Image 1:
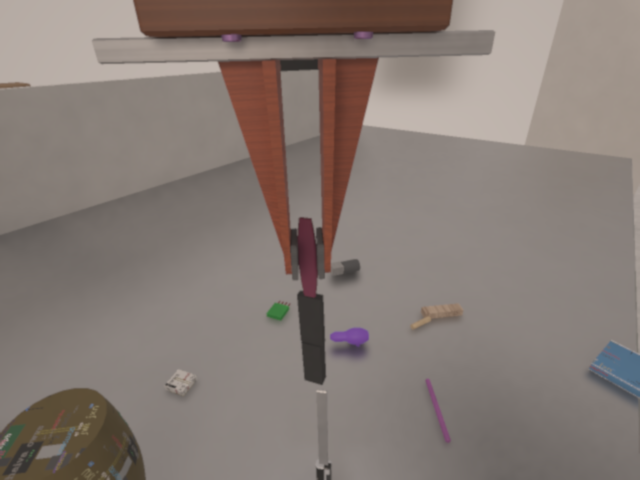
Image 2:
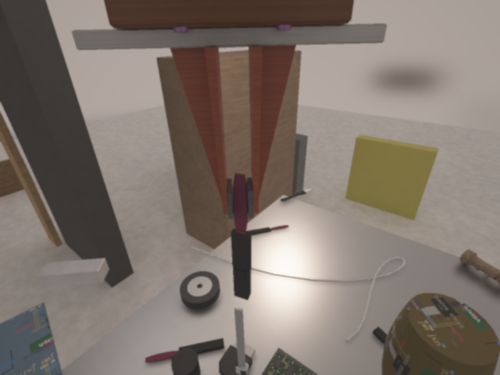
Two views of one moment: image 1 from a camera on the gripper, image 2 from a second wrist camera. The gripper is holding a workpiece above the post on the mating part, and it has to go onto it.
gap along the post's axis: 11.1 mm
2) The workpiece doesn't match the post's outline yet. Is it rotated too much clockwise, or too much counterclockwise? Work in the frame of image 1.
It's rotated too much clockwise.
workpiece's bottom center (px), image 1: (315,378)
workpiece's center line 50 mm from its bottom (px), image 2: (241,232)
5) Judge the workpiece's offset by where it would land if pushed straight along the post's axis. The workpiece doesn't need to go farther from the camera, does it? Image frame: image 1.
Yes, it does.
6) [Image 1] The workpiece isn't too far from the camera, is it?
No, it isn't.
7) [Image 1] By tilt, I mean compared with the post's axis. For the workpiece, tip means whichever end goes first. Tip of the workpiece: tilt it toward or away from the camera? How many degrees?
Away, 1.6°
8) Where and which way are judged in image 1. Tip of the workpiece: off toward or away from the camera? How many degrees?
Toward, 1.6°
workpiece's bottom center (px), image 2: (242,294)
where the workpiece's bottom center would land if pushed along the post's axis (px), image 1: (315,393)
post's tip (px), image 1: (321,390)
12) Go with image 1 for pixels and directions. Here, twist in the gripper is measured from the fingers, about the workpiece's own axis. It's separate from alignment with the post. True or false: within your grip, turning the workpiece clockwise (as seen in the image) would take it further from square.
True
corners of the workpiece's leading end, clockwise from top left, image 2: (237,288), (251,293), (248,300), (233,296)
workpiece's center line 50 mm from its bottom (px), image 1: (310,295)
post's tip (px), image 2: (238,308)
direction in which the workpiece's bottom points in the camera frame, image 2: [0.00, 0.86, 0.51]
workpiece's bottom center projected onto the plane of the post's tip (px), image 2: (243,306)
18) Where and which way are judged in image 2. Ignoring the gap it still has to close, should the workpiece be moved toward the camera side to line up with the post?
Yes
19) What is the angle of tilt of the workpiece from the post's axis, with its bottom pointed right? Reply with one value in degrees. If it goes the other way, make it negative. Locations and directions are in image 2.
-0.9
